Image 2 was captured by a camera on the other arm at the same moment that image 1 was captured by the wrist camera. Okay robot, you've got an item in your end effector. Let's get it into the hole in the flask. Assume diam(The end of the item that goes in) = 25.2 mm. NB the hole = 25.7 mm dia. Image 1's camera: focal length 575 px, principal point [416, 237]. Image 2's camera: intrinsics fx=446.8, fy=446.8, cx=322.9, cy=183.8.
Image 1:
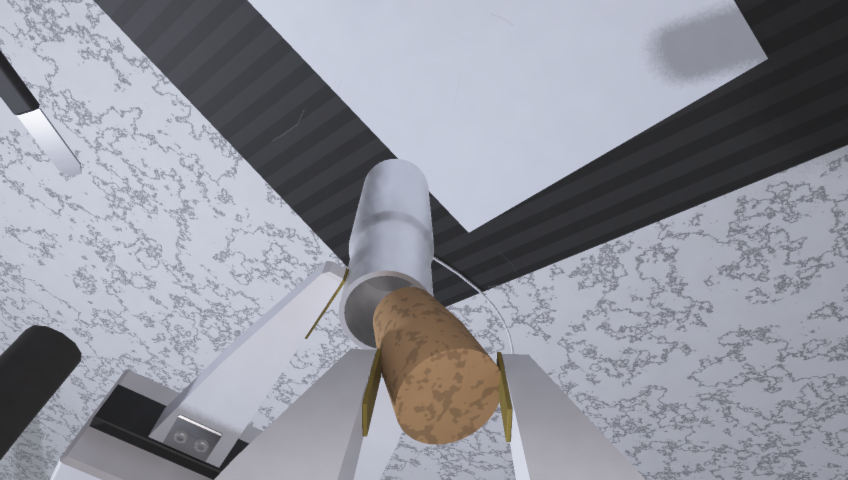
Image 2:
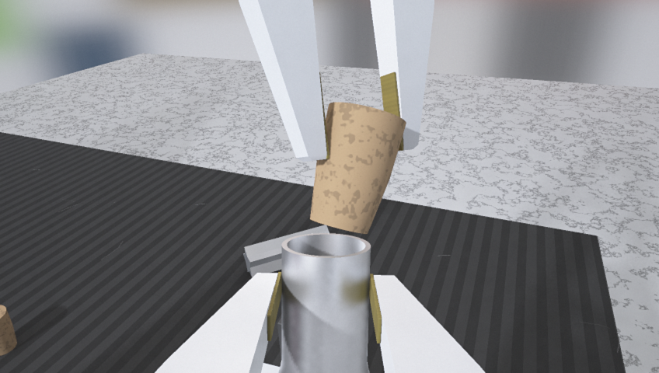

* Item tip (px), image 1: [406, 317]
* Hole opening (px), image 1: [386, 313]
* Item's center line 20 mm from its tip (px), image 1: [426, 354]
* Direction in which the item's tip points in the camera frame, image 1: [-0.28, -0.36, 0.89]
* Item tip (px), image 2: [338, 226]
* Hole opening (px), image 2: [326, 244]
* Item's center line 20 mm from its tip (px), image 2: [353, 168]
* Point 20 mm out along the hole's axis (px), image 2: [327, 183]
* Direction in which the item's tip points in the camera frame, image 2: [-0.25, 0.97, -0.01]
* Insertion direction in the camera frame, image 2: [-0.01, 0.99, 0.14]
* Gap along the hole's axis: 5.1 mm
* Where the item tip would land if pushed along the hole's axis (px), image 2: [338, 240]
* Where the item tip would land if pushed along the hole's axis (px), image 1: [406, 308]
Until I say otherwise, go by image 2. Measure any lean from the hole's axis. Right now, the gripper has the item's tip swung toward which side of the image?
Left
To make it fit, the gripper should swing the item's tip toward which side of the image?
Right
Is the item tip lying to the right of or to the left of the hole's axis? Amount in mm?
4.1 mm right
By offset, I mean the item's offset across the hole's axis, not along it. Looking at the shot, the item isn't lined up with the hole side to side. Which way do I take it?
Left
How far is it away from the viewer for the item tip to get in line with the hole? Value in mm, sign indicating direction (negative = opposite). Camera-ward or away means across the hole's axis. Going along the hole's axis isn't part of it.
-4.6
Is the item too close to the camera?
No.
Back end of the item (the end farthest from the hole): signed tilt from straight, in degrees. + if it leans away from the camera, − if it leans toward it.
9°
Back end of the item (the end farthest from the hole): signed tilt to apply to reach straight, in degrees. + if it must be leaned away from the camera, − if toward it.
-9°
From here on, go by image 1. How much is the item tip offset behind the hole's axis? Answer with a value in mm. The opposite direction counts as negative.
-2.0
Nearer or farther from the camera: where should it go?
farther
